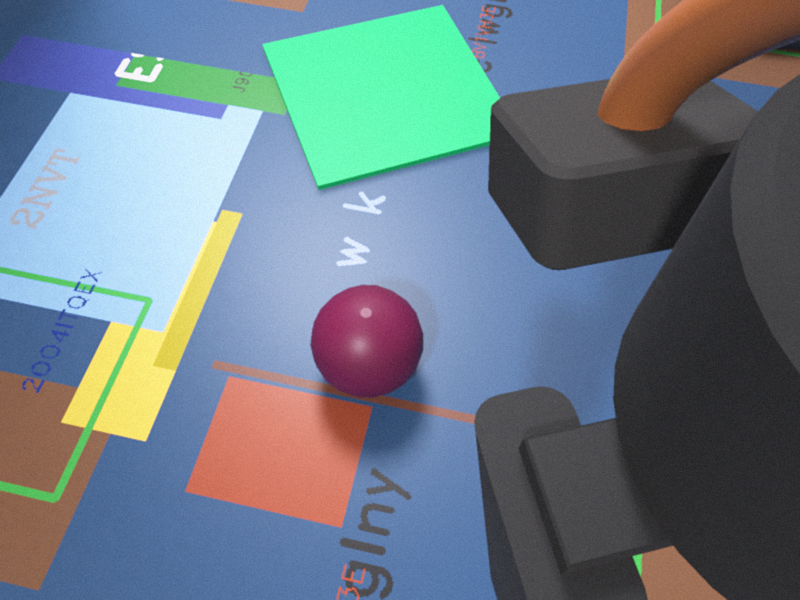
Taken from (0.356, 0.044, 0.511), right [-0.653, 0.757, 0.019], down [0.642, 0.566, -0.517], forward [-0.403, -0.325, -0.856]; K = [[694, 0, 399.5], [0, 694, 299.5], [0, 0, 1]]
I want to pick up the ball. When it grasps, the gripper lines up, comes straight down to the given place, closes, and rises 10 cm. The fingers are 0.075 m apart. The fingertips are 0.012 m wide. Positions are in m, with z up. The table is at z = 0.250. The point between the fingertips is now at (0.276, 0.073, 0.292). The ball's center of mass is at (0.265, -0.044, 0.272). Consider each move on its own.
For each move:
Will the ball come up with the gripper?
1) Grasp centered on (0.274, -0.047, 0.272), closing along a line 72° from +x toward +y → Yes
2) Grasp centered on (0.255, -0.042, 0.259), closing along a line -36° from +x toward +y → Yes
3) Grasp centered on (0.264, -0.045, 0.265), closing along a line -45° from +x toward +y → Yes
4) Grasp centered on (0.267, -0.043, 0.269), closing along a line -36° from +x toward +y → Yes
